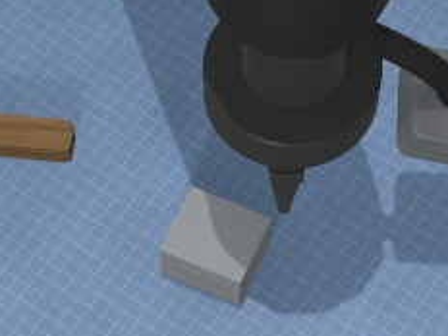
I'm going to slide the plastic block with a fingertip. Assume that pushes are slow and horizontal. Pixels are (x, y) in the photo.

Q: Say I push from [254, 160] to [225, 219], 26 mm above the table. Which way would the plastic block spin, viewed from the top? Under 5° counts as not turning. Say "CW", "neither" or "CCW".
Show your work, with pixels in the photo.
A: In the photo, it goes mostly down.
The center of mass is at [215, 246]. Projected to the push's height, it's at [215, 239].
The push's line passes through the center of mass.
Pushing down, through the center of mass, slides it with almost no turn.
Answer: neither
